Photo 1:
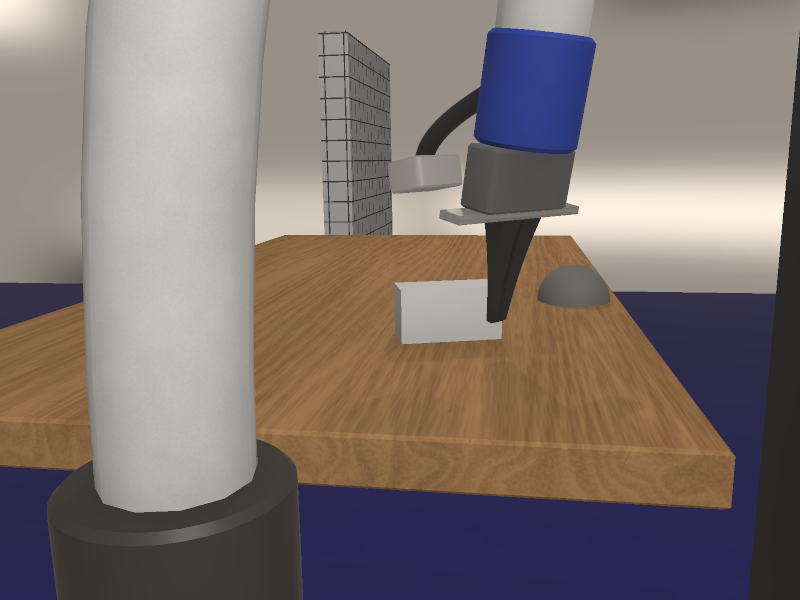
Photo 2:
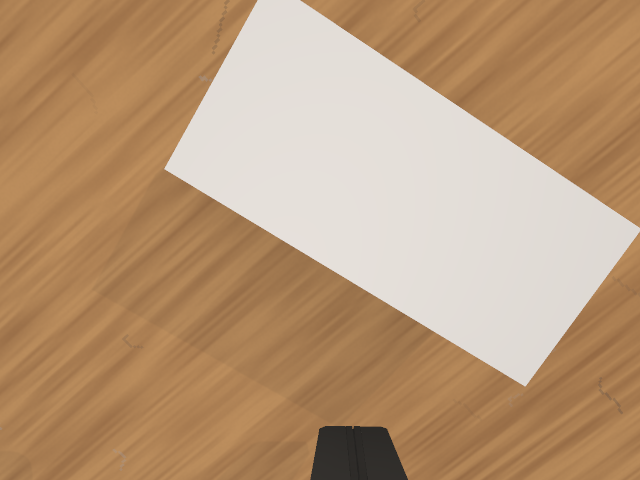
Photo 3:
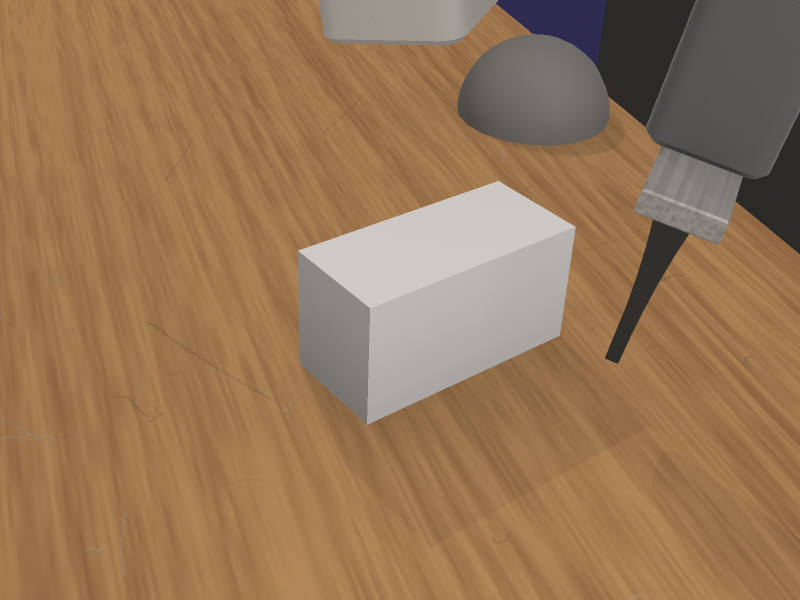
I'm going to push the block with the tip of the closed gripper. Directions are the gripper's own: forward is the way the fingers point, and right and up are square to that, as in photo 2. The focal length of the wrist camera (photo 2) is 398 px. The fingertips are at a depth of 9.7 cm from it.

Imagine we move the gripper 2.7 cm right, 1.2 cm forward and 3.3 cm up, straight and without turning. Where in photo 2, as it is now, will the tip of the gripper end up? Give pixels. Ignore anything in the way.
[464, 287]

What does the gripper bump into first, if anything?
The block
